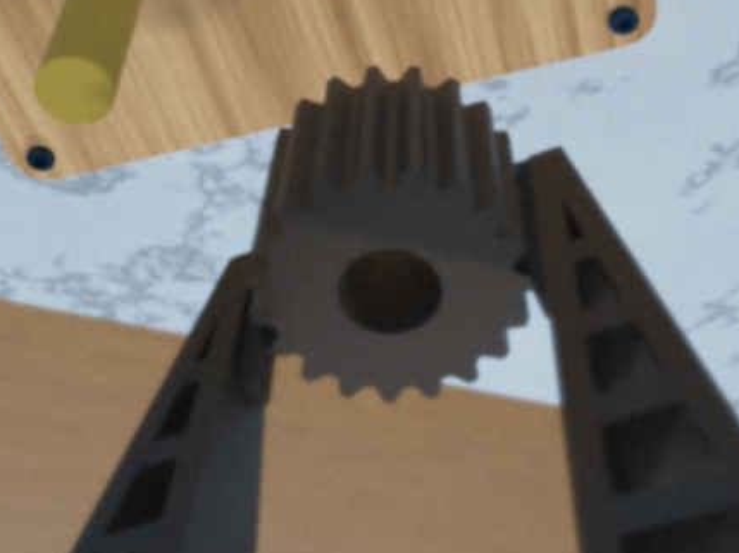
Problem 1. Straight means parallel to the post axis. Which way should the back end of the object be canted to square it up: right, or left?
It should be canted right.
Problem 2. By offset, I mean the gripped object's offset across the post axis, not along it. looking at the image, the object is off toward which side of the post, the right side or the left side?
the right side
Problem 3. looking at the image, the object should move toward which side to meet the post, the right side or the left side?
the left side
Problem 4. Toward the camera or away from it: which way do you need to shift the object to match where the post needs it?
Toward
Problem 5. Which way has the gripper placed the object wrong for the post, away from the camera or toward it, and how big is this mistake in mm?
Away from the camera, 3.9 mm.
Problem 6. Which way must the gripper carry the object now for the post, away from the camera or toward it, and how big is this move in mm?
Toward the camera, 3.9 mm.
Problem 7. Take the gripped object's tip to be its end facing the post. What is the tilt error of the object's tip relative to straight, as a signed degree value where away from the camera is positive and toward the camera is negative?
+7°
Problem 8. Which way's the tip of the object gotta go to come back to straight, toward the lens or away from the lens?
Toward
